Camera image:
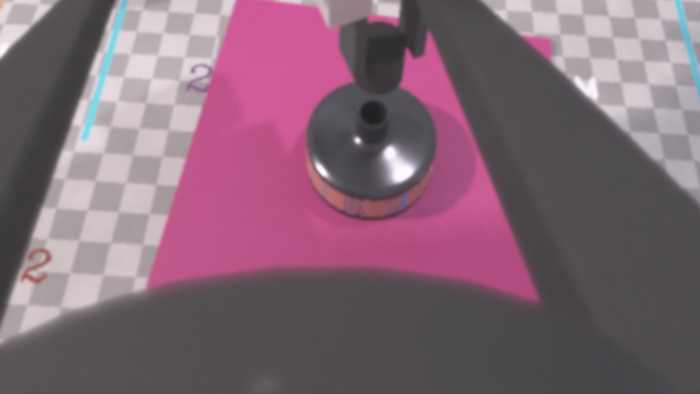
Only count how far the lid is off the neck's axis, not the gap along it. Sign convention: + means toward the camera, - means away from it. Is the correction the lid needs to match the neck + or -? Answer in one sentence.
The correction is +.

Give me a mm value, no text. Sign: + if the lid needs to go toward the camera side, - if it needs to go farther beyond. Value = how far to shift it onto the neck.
1.3

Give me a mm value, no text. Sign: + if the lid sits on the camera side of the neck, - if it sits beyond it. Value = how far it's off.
-1.3
